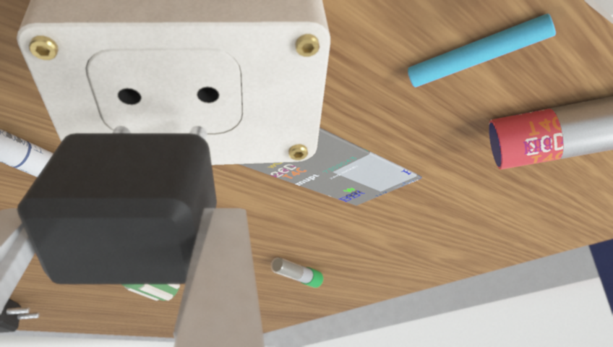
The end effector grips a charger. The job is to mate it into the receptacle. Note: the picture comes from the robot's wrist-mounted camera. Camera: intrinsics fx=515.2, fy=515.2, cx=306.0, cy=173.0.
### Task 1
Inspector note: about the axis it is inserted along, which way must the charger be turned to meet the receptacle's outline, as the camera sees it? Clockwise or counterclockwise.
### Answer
clockwise

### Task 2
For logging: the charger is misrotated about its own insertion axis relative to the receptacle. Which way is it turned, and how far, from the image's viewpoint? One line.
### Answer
counterclockwise 3.2 degrees

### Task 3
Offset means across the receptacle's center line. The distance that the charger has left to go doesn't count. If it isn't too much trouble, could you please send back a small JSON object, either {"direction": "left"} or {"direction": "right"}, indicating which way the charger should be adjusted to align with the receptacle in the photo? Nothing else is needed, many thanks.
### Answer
{"direction": "right"}

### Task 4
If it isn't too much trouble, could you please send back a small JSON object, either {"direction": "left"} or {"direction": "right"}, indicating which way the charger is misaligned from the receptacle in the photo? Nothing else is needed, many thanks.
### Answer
{"direction": "left"}

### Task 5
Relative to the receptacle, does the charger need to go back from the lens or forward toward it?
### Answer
Forward toward the lens, 7.4 mm.

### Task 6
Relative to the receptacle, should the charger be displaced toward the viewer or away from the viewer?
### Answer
Toward the viewer

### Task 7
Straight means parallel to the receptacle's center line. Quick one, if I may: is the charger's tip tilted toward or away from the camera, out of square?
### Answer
Away

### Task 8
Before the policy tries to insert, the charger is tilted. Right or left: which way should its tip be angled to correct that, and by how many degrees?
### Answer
Left, 9.5 degrees

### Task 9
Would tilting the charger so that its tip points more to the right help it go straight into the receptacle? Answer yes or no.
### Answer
no
